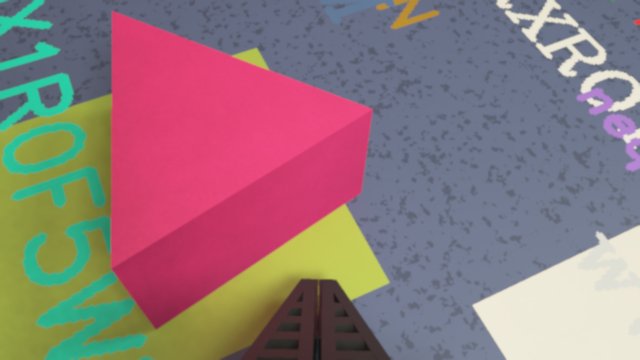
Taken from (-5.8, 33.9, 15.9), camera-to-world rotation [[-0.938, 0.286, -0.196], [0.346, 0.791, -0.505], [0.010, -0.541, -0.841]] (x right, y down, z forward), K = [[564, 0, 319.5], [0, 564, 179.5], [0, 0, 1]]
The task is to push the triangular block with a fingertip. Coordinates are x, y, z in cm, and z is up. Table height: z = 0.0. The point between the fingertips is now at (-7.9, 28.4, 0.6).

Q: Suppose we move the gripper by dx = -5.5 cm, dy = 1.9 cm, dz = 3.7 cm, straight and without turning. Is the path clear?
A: Yes

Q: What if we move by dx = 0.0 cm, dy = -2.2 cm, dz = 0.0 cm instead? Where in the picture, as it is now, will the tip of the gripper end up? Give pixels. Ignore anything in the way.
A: (293, 232)

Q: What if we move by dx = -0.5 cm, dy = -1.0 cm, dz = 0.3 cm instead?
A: (322, 257)
